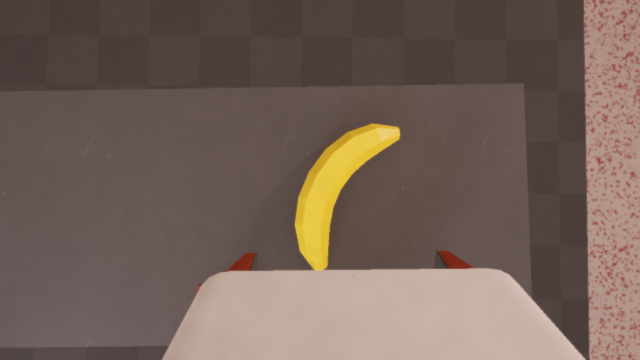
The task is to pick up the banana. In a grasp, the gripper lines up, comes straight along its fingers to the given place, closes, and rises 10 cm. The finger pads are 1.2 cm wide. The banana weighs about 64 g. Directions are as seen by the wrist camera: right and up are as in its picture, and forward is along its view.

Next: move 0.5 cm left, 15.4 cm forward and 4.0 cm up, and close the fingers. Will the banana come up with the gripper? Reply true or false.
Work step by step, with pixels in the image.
Open fingertips: (281, 177) and (373, 175)
Their height above the table: 0.8 cm
Way in: clear.
The fingers overlap it by 2.2 cm from their tips.
Width at the pads: 4.4 cm
Once gripped, the pads press on it head-on.
Weight: about 64 g
Center of mass: (333, 185)
The pads can hold that.
Answer: true

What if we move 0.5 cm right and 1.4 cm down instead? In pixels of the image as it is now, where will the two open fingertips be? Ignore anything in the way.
(269, 296) and (446, 295)

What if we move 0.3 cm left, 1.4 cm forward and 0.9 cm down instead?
(255, 277) and (418, 275)

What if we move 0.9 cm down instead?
(258, 285) and (434, 283)

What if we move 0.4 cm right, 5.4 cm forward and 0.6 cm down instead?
(280, 254) and (413, 253)

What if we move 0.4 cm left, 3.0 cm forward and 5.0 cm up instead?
(259, 155) and (408, 153)

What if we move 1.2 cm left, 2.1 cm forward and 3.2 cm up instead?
(241, 191) and (397, 189)

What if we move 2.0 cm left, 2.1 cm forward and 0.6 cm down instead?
(225, 267) and (382, 266)

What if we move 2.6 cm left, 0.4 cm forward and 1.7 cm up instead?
(202, 225) and (374, 223)
